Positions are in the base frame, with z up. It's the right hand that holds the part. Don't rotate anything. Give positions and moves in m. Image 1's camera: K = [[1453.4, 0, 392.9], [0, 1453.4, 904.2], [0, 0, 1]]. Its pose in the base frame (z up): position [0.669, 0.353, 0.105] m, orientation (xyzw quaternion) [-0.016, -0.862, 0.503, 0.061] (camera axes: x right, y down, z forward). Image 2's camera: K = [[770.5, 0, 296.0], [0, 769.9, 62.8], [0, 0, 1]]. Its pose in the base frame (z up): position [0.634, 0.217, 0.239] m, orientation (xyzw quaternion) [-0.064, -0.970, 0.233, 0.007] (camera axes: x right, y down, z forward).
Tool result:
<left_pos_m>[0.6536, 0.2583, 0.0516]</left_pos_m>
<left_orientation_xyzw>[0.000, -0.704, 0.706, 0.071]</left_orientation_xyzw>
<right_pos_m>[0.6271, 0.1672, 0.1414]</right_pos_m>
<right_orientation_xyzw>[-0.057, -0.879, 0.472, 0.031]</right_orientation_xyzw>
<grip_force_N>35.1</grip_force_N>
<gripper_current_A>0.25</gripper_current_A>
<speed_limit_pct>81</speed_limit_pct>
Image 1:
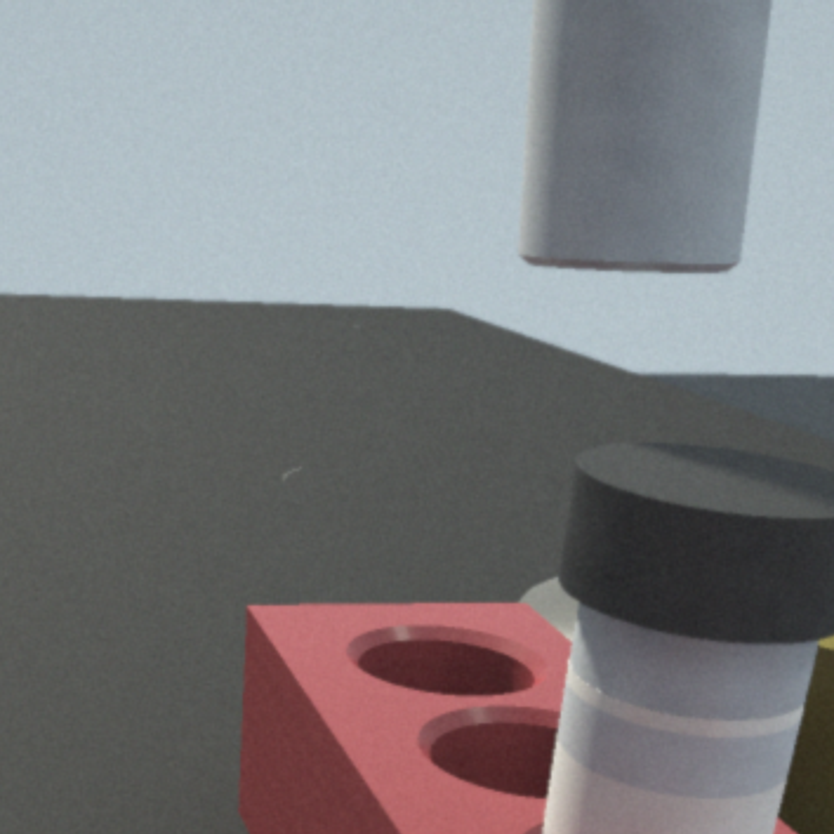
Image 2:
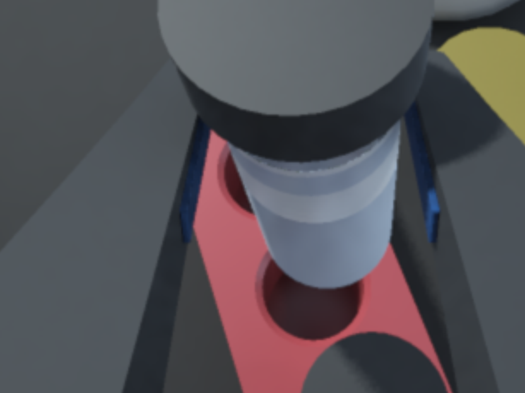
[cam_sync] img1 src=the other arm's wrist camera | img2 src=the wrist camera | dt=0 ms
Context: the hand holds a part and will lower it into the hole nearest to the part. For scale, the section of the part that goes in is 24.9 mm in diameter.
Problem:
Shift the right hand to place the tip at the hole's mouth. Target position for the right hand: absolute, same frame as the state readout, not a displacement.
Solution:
[0.6297, 0.1671, 0.0819]
